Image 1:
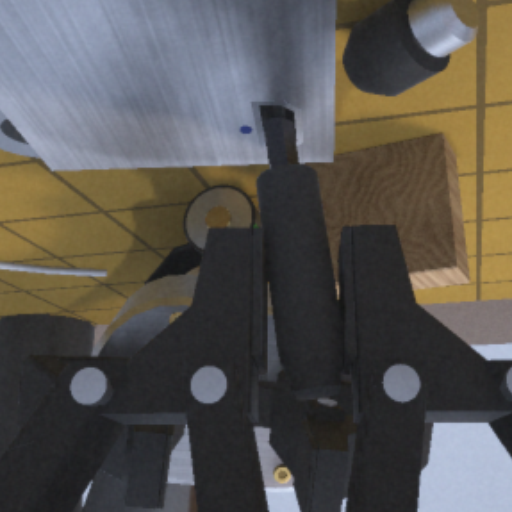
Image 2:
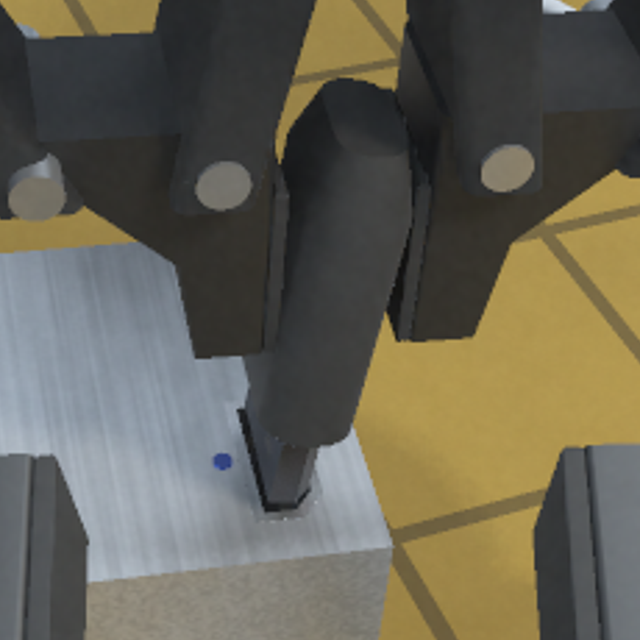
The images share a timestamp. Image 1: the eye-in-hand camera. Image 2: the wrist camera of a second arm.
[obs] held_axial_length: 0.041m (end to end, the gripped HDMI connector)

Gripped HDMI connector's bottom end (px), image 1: [279, 137]
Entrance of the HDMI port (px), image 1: [279, 127]
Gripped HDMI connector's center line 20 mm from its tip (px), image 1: [296, 253]
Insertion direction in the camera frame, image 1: [0.00, -0.92, 0.39]
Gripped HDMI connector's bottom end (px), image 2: [277, 453]
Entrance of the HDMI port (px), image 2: [275, 457]
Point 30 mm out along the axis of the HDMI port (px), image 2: [294, 225]
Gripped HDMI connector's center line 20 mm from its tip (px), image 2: [316, 301]
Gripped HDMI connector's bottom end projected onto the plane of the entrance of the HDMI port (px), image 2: [276, 462]
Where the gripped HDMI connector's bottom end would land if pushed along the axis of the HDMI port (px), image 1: [279, 130]
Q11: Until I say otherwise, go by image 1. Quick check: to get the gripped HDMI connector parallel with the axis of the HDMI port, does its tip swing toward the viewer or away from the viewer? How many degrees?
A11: 1° toward
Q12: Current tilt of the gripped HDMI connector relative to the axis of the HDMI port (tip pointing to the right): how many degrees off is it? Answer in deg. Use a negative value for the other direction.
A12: -7
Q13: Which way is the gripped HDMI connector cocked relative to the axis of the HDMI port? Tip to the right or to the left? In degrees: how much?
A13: 7° left
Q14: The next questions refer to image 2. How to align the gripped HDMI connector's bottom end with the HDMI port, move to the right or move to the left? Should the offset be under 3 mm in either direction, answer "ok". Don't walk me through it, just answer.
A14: ok
